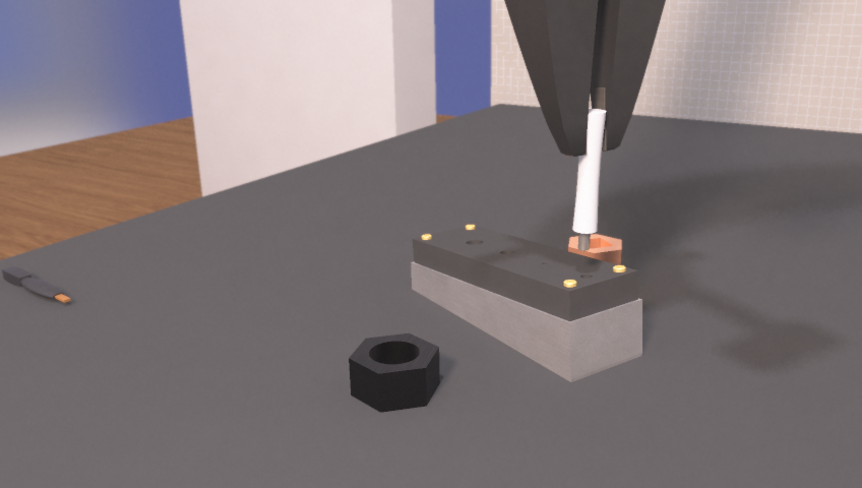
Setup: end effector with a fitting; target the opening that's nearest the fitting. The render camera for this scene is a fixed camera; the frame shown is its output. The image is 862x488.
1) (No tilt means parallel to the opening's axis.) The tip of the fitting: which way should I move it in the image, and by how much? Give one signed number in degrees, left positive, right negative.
-5°
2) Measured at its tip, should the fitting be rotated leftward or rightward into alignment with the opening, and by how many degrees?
Rightward, 5°
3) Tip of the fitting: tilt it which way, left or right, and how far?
5° to the right
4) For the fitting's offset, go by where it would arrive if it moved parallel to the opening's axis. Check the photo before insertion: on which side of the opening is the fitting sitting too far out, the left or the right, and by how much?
The left, 0.9 mm
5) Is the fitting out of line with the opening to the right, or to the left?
left
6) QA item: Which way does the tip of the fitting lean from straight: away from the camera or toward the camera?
The tip leans 5° away from the camera.
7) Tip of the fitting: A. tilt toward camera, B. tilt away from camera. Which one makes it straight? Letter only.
A
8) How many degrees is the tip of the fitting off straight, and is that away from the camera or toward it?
5°, away from the camera
